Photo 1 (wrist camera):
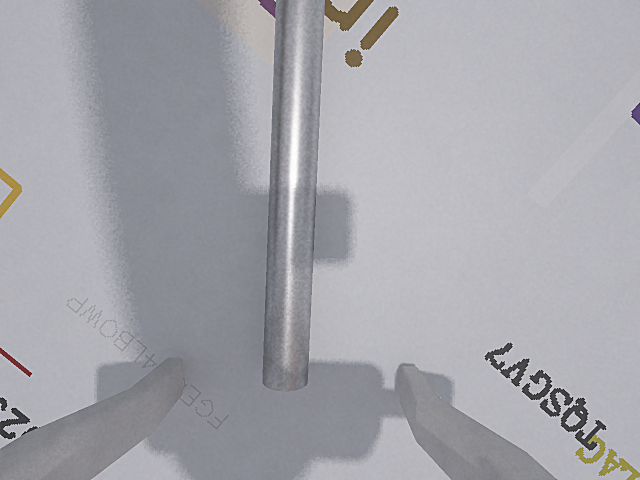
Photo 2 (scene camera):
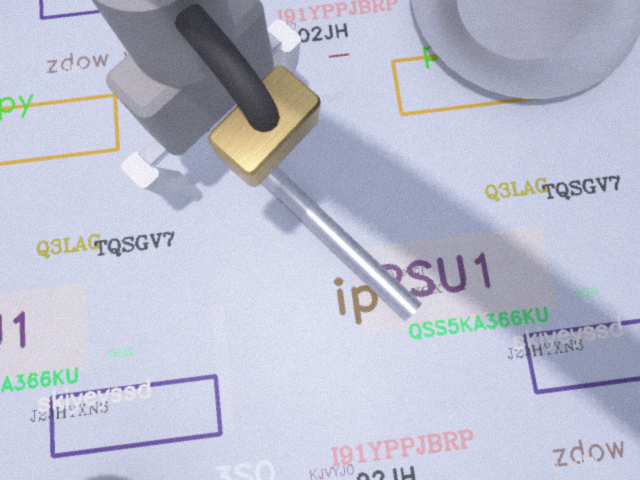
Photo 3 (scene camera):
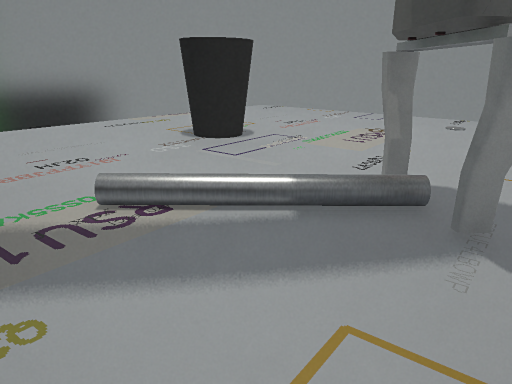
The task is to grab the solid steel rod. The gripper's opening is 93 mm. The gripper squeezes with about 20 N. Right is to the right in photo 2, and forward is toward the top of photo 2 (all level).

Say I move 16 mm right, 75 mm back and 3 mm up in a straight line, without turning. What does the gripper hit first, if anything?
The solid steel rod
